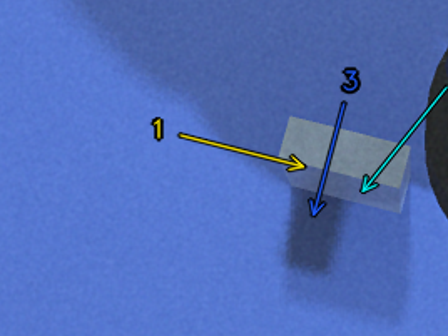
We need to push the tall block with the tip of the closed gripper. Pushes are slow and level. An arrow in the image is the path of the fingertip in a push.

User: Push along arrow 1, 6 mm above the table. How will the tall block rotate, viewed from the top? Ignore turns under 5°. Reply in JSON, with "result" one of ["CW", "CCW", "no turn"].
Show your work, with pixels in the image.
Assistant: The push goes from [180, 135] to [303, 166].
In the image, it goes mostly right.
The center of mass is at [347, 167]. Projected to the push's height, it's at [350, 178].
The push's line passes through the center of mass.
Pushing right, through the center of mass, slides it with almost no turn.
Answer: {"result": "no turn"}
